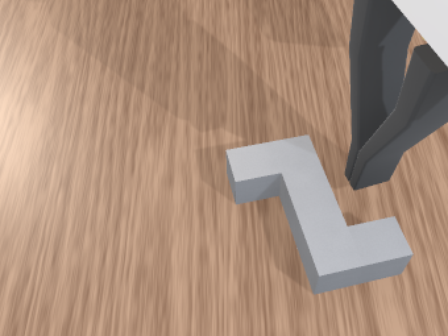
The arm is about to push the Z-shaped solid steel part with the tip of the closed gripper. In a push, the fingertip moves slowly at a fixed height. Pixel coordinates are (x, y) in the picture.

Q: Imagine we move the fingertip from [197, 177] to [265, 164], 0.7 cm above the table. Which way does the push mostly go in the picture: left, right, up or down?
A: right

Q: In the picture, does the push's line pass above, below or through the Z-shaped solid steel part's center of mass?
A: Above it

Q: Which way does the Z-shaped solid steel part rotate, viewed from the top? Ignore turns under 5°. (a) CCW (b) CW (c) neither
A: b
